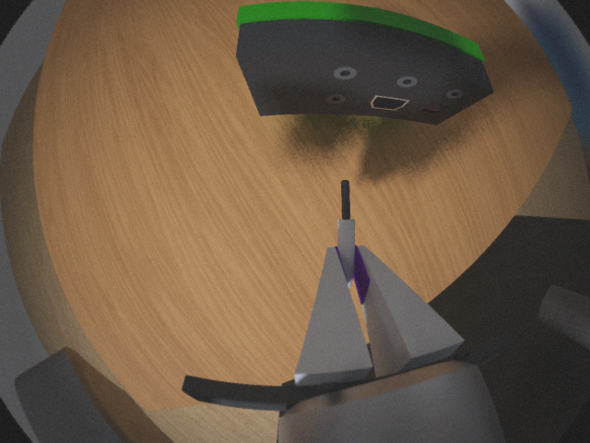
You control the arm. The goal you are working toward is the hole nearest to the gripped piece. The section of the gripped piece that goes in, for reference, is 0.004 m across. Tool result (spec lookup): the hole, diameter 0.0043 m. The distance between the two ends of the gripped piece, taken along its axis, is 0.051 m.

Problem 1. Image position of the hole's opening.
(335, 99)
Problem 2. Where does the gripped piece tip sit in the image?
(345, 180)
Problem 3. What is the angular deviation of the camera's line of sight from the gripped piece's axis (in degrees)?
83
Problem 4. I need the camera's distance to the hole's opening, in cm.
11.3 cm
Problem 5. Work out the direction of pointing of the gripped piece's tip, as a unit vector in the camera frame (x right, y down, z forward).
[-0.03, -1.00, -0.06]
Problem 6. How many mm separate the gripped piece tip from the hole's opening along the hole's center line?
42.0 mm
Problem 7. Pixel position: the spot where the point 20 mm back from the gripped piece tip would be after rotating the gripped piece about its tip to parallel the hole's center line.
(346, 223)
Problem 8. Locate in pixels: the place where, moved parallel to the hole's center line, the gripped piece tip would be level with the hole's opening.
(338, 99)
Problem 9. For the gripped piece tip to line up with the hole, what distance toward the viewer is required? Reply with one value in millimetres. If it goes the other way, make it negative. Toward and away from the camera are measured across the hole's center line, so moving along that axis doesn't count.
0.0
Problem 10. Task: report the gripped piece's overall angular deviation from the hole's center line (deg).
0
